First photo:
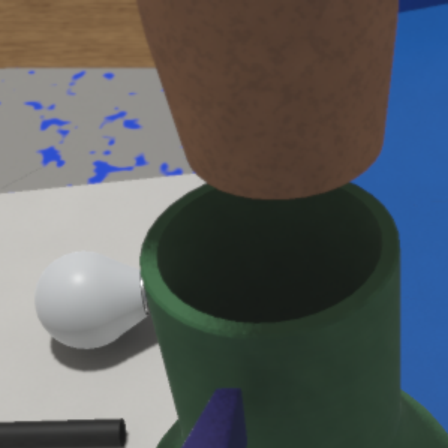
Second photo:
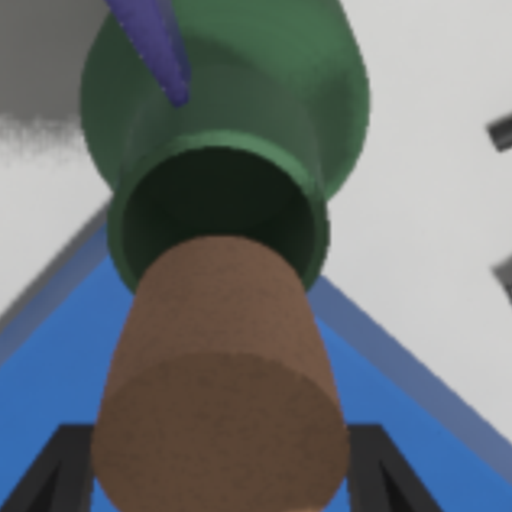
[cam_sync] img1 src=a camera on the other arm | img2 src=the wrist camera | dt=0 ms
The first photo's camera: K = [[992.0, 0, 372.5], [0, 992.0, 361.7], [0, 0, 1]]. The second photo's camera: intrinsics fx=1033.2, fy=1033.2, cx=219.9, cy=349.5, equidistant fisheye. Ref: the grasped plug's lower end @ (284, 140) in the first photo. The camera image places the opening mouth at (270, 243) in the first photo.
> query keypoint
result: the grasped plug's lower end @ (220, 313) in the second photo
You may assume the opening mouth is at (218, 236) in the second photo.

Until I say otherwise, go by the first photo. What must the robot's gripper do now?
Shift the grasped plug 3.4 mm left and 5.6 mm toward the camera. Then slide it straight in.

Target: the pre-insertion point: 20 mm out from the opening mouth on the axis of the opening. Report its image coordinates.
(252, 110)

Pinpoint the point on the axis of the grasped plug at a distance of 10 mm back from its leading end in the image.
(277, 67)

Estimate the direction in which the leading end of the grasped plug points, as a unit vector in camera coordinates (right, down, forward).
[0.03, 0.71, 0.71]

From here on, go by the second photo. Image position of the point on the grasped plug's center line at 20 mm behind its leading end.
(220, 396)

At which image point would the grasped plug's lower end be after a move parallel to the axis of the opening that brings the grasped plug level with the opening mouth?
(221, 275)

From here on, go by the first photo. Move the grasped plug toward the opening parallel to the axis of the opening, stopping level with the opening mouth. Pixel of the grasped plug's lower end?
(292, 214)
